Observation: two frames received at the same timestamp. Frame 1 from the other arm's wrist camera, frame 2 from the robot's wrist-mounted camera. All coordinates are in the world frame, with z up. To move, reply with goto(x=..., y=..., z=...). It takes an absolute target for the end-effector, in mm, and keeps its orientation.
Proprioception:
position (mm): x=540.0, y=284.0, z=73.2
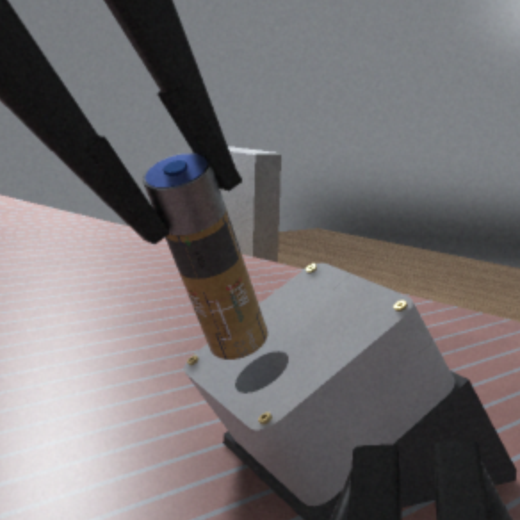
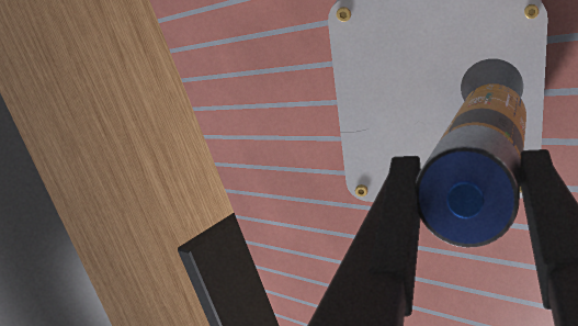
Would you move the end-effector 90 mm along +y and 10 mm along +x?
goto(x=550.0, y=374.0, z=73.2)
